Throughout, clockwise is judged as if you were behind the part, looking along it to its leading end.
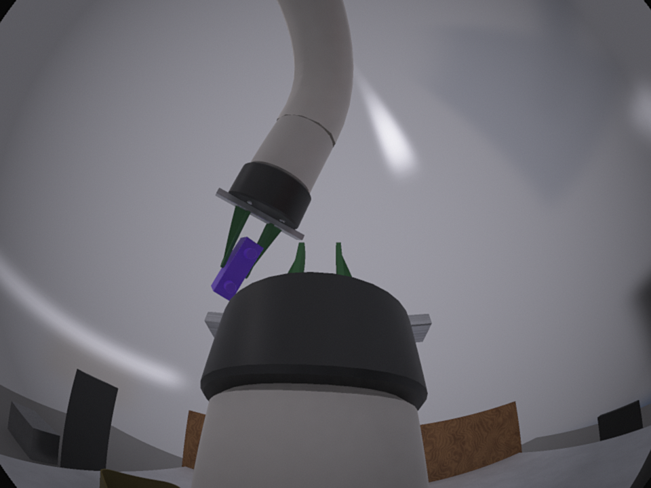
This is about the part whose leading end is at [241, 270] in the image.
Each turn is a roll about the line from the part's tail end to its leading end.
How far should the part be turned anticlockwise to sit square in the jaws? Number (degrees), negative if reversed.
-8
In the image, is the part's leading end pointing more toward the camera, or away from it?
Toward
